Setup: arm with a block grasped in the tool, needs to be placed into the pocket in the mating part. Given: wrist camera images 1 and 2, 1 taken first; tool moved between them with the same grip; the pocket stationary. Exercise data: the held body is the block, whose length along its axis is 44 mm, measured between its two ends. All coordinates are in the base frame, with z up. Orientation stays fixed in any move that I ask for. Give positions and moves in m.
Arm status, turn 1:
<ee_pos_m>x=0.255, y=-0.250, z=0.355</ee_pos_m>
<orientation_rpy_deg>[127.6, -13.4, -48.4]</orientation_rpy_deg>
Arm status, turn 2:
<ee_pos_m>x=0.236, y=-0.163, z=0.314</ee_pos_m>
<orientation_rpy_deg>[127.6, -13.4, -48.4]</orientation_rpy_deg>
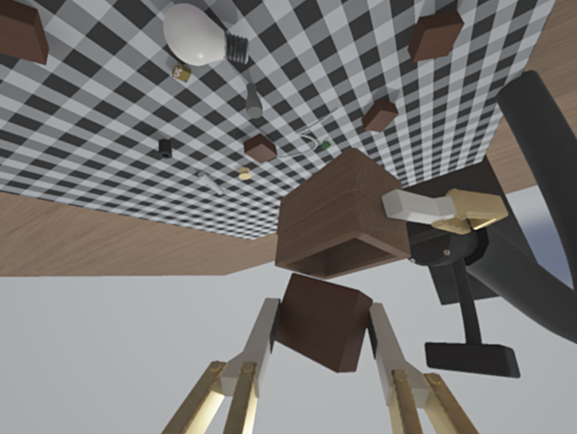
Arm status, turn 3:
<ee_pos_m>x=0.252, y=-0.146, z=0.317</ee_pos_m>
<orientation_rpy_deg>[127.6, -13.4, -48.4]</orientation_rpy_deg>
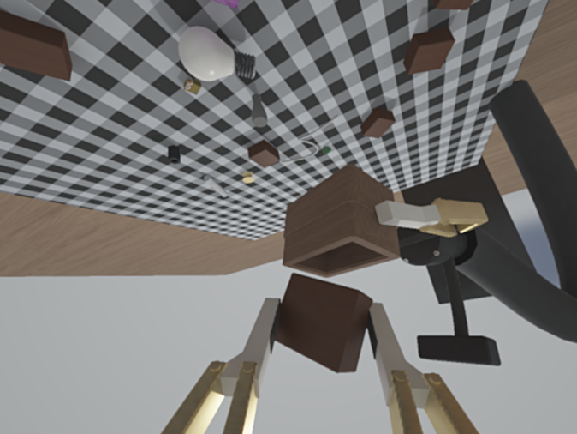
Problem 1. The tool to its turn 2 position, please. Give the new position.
x=0.236, y=-0.163, z=0.314
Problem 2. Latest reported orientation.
[127.6, -13.4, -48.4]
